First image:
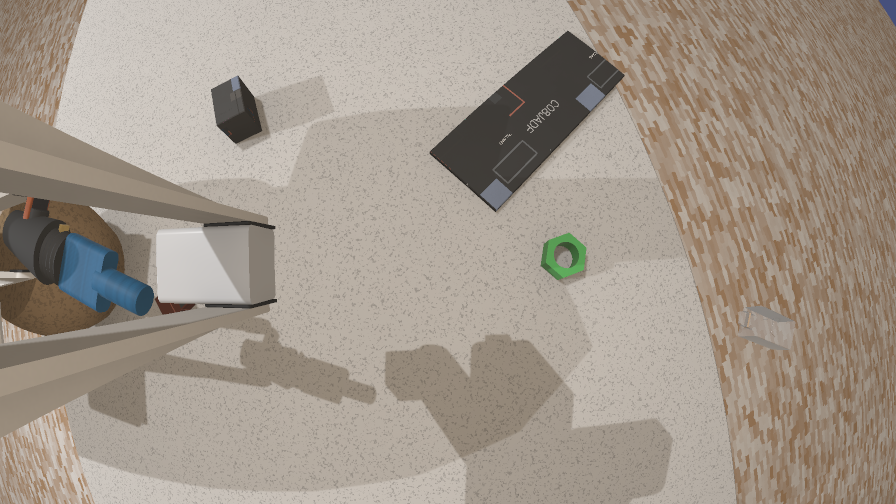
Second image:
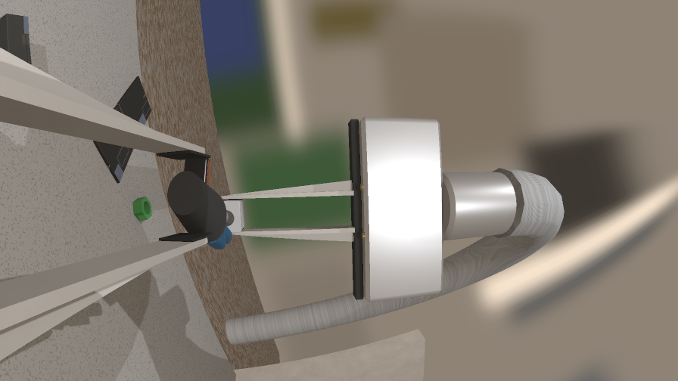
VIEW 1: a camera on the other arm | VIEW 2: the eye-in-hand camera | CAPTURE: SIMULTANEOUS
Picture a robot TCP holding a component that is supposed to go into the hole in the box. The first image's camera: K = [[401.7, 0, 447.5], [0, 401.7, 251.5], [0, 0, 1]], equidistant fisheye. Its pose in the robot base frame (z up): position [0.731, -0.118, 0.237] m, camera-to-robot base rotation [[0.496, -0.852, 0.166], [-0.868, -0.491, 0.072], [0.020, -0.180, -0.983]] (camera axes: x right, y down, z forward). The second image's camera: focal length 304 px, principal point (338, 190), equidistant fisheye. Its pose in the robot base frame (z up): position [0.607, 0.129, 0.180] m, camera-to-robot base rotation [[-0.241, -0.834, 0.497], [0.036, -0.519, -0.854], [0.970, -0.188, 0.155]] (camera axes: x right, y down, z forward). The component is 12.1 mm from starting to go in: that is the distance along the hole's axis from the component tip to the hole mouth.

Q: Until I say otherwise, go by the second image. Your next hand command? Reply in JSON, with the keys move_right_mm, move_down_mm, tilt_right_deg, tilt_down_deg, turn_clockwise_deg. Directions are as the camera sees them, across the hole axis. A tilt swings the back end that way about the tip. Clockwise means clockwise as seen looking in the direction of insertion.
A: {"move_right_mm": -0.2, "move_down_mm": -10.1, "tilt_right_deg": 1, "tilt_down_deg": 18, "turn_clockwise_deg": 0}

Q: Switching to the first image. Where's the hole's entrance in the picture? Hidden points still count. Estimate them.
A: (172, 268)

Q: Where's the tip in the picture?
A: (144, 301)

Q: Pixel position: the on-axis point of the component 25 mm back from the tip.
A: (95, 276)

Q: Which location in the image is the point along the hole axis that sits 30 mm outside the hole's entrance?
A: (105, 269)

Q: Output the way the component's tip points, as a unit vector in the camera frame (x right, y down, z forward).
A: [0.95, 0.29, 0.07]

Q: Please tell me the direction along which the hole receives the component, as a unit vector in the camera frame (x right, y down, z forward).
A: [0.99, -0.02, 0.10]

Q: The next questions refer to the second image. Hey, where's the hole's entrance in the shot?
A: (226, 218)

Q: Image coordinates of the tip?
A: (224, 236)

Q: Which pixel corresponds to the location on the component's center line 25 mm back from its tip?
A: (216, 228)

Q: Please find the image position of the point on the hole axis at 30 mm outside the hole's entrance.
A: (218, 222)

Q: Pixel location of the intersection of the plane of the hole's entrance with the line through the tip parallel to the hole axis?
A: (227, 233)

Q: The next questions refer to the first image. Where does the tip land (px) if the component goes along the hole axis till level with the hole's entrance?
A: (174, 301)

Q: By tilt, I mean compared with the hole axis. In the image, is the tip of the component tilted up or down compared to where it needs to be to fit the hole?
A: down

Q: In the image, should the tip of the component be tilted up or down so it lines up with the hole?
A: up
